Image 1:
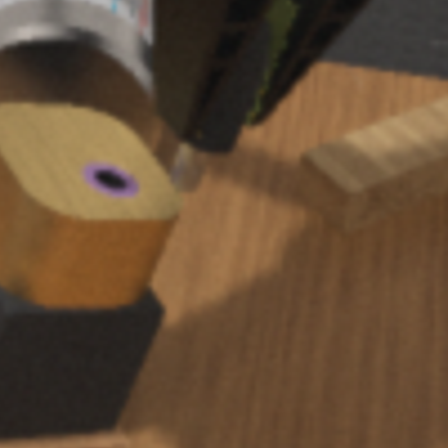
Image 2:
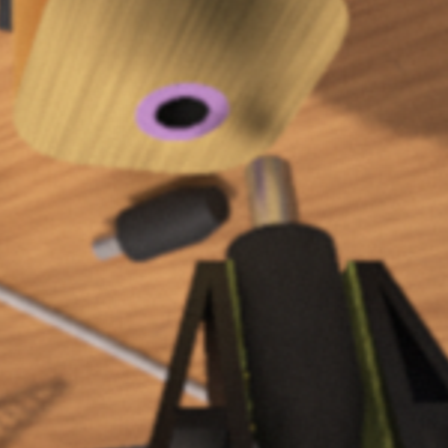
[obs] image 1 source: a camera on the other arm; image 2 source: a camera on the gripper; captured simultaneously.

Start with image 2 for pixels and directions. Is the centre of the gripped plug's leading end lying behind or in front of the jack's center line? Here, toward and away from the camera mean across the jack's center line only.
Behind

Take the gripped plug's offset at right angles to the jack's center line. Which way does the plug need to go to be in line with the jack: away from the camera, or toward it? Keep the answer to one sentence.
It needs to go toward the camera.

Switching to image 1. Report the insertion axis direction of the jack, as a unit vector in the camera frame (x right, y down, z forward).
[-0.37, 0.79, 0.50]

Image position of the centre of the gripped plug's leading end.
[182, 186]

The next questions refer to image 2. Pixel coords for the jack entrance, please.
[182, 112]

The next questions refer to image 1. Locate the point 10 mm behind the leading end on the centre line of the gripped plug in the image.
[201, 139]

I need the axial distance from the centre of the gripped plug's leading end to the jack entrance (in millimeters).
2.3

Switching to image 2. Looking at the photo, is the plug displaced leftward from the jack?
No

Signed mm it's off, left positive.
-8.3 mm

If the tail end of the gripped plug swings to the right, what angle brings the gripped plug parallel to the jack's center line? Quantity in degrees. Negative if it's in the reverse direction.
2

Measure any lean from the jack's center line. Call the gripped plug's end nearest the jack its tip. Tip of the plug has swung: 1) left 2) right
2

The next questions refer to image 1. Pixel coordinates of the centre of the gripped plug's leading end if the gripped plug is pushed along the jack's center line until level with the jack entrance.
[177, 197]

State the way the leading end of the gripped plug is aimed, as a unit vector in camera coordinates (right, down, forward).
[-0.34, 0.78, 0.53]

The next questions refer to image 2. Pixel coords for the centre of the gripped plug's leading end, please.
[266, 163]

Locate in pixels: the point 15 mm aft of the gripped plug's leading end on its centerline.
[285, 286]

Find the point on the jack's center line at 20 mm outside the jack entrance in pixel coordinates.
[205, 281]

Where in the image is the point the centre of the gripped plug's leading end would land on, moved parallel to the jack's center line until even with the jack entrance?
[263, 147]

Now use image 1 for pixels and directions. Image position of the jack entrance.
[111, 180]
